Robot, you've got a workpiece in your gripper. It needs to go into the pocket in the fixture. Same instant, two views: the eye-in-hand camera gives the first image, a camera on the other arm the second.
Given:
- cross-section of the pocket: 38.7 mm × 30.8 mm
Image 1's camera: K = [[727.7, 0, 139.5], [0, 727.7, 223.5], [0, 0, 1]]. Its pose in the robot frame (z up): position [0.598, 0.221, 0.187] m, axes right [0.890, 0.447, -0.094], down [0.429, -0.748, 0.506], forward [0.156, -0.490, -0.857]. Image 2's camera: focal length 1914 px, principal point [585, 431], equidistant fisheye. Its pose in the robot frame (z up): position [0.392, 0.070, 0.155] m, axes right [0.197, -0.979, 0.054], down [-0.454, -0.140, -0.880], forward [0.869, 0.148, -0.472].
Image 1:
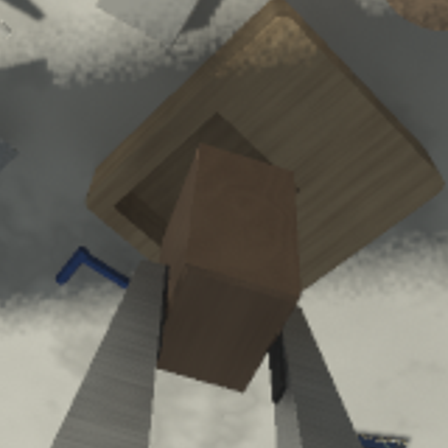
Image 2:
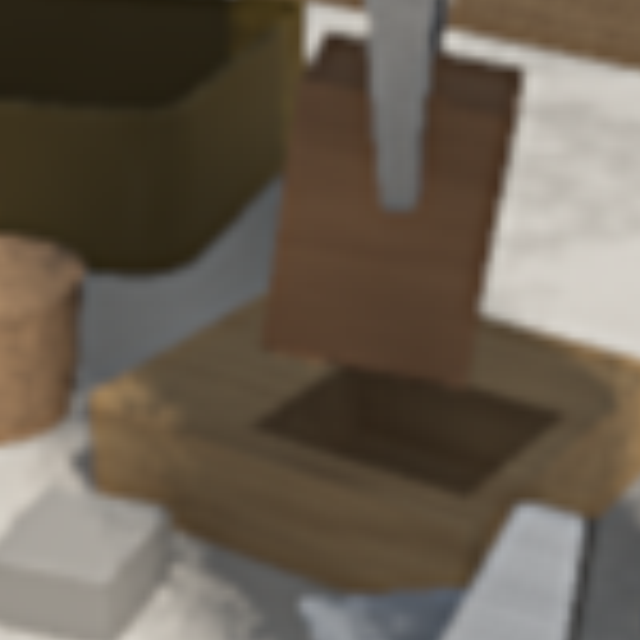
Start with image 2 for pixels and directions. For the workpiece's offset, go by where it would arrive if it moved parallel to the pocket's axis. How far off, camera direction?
4 mm too far from the camera.
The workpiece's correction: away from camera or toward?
Toward the camera.
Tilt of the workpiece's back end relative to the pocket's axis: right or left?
right
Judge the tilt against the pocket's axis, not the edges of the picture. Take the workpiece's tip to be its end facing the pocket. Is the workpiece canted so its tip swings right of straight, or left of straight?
Left
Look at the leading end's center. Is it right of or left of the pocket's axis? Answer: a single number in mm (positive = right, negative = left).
-6
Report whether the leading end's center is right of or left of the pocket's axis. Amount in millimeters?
left, 6 mm
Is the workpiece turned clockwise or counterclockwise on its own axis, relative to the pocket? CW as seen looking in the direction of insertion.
counterclockwise
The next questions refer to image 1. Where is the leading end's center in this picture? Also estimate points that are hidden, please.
[225, 204]
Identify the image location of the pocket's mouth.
[204, 198]
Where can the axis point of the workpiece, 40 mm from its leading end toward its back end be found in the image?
[217, 322]
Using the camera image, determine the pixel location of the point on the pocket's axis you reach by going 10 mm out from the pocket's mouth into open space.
[204, 217]
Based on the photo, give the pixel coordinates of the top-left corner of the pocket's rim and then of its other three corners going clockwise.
[112, 206], [217, 111], [300, 190], [193, 275]
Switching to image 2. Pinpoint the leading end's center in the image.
[371, 339]
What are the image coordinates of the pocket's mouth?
[408, 421]
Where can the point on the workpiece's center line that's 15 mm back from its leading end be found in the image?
[386, 249]
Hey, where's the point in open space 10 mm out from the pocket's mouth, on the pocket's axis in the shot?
[409, 362]
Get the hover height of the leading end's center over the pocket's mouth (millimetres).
12 mm
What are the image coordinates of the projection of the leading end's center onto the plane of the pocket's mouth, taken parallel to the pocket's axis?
[370, 408]
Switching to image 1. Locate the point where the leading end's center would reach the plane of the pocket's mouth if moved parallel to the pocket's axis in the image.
[224, 182]
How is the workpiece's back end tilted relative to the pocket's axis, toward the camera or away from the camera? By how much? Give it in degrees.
away, 8°
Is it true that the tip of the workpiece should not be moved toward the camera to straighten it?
Yes
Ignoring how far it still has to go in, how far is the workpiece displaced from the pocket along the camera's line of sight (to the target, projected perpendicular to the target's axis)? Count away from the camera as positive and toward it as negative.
-5 mm
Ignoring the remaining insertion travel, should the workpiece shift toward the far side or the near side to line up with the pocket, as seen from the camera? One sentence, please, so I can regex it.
It should shift toward the far side.
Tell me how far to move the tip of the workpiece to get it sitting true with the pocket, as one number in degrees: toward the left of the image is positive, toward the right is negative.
3°
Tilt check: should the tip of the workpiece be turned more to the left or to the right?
left
